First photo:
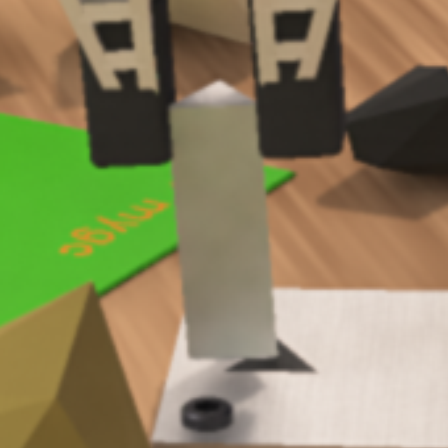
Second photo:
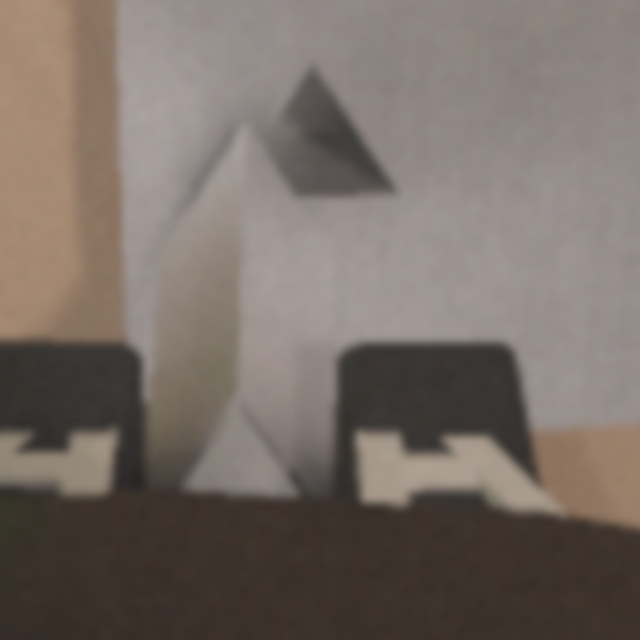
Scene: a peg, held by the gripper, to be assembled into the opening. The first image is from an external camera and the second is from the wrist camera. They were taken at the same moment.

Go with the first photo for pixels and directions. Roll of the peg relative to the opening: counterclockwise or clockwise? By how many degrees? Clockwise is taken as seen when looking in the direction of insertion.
0 degrees

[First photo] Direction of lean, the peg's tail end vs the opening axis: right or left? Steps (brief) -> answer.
Tip at (235,350)
20 mm back along its center line: (221,180)
If it were straight, that would be at (232,182)
The difference has a component of 10.9 px left
At about 9.17 px/mm, that's 10.9 / 9.17 = 1.2 mm
Its tail end leans asin(1.2 / 20) = 3° that way, so its tip points right
=> left

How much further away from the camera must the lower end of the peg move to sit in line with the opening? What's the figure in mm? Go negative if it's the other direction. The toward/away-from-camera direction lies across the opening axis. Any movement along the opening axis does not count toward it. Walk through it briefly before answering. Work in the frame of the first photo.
The first photo: tip at (235,350), opening at (273,360)
The second photo: tip at (246,205), opening at (312,153)
Let g be the gap along the axis, d the offset away from the first photo's camera, and s the offset to the right in the first photo
s ≈ -4.3 mm
In the first photo it looks 1.2 mm out along the axis: 0.91 g + 0.41 d = 1.2
In the second photo it looks 2.5 mm out along the axis: 0.48 g - 0.87 d + 0.05 s = 2.5
Solving: g = 2.2 mm, d = -1.9 mm
=> 1.9

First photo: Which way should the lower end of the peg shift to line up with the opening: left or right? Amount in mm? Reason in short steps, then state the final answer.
Tip at (235,350), opening at (273,360)
Gap along the axis ≈ 2.2 mm
Pushed straight in, it lands at (235,368)
Its miss has a component of 37.9 px left
Scale that way ≈ 8.88 px/mm
Offset = 37.9 / 8.88 = 4.3 mm
=> right, 4.3 mm
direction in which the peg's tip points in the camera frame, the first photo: [0.10, 0.89, 0.46]
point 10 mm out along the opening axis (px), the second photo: (325,237)
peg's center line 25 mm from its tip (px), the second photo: (239,440)
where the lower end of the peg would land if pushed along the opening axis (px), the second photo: (244,187)

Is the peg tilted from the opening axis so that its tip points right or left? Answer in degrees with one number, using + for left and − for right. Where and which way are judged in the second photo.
-3

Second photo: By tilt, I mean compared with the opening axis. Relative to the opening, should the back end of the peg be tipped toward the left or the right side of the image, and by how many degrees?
Toward the right side, 3 degrees
